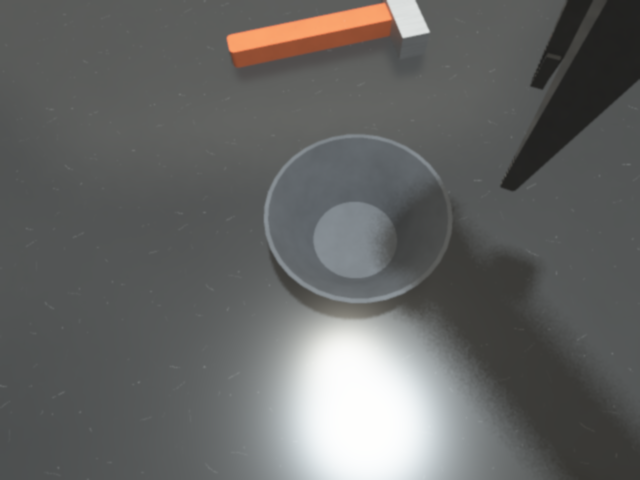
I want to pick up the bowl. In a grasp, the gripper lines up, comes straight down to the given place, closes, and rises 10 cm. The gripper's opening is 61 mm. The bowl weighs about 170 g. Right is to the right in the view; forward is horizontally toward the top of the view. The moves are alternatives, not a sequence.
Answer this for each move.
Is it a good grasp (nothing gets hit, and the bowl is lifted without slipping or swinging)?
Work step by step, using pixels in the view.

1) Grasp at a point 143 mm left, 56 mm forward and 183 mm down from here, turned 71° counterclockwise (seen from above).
Open fingertips: (261, 188) and (308, 225)
Their height above the table: 24 mm
Way in: clear.
The fingers overlap it by 37 mm from their tips.
Width at the pads: 27 mm
Once gripped, the pads press on it about 30° from head-on.
Weight: about 170 g
Center of mass: (355, 228), 66 mm horizontally from the middle of where it's gripped
That's more twist than the pads can resist.
Answer: No.

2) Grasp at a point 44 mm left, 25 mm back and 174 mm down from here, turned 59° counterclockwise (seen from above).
Open fingertips: (375, 258) and (422, 313)
Their height above the table: 33 mm
Way in: clear.
The fingers overlap it by 28 mm from their tips.
Width at the pads: 18 mm
Once gripped, the pads press on it about 15° from head-on.
Weight: about 170 g
Center of mass: (355, 228), 70 mm horizontally from the middle of where it's gripped
That's more twist than the pads can resist.
Answer: No.
